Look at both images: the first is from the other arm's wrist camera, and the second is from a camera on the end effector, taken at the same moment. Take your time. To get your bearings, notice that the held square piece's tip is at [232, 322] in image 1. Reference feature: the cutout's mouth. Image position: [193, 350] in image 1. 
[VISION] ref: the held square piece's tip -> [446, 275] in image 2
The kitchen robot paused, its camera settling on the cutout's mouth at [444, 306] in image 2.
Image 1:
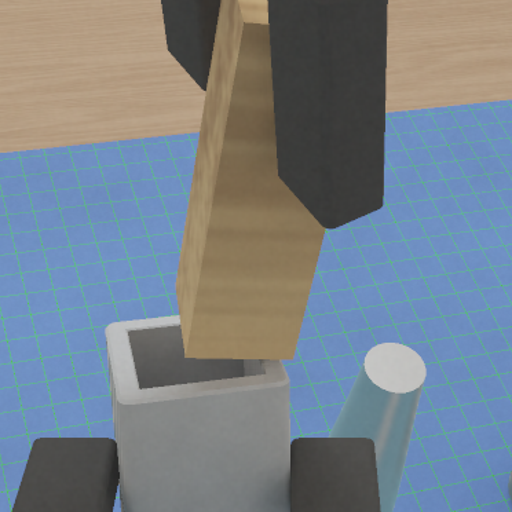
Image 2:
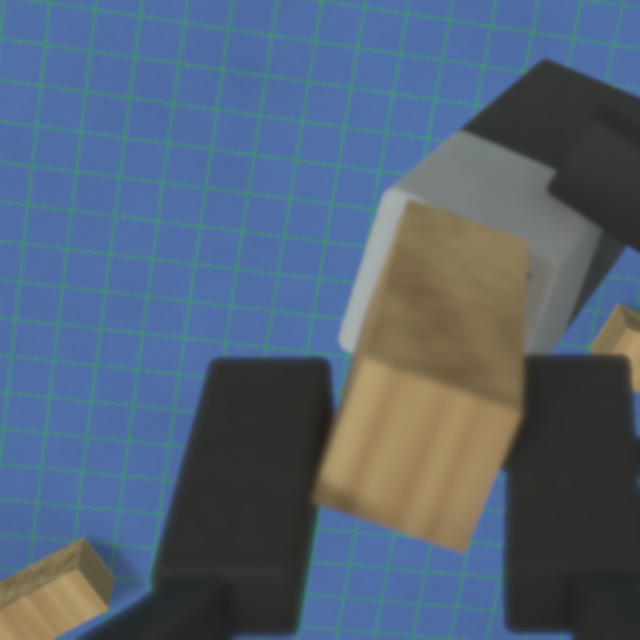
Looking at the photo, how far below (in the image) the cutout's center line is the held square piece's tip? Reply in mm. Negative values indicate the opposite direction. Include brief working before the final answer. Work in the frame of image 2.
Tip at [446, 275], cutout at [444, 306]
Gap along the axis ≈ 3.2 mm
Pushed straight in, it lands at [456, 264]
Its miss has a component of 42.7 px toward the top of the picture
Scale that way ≈ 8.95 px/mm
Offset = 42.7 / 8.95 = 4.8 mm
Final answer: -4.8
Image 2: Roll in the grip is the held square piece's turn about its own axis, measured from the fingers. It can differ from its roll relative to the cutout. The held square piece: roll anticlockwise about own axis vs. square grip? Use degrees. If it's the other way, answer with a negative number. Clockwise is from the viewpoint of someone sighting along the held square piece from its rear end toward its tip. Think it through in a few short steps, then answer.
Across its tip, its midline runs from [386, 254] to [505, 296]
Square in the fingers, that would run from [382, 276] to [509, 275]
So it's rolled about 21° clockwise
Final answer: -21
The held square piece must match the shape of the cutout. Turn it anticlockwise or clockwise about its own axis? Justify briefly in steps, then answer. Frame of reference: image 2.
Across its tip, its midline runs from [386, 254] to [505, 296]
Matched to the cutout, that would run from [385, 256] to [506, 295]
So it's rolled about 2° clockwise
Final answer: Anticlockwise
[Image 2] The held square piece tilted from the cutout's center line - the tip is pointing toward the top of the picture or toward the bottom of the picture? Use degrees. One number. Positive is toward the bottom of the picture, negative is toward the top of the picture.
3
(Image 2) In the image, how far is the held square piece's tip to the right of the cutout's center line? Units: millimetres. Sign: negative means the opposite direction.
1.4
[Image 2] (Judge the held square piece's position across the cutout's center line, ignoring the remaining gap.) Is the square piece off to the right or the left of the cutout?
It's off to the right.
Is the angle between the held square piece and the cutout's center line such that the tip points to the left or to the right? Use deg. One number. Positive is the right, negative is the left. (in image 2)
-17
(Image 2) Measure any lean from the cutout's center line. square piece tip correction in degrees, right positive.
17
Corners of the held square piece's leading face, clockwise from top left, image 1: [175, 286], [276, 289], [293, 359], [185, 357]
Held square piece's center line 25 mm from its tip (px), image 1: [267, 151]
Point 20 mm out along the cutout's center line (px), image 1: [185, 198]
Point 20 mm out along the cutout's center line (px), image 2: [372, 385]
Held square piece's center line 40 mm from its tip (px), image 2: [418, 438]
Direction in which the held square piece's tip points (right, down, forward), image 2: [-0.02, -0.24, 0.97]
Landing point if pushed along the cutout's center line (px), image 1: [233, 345]
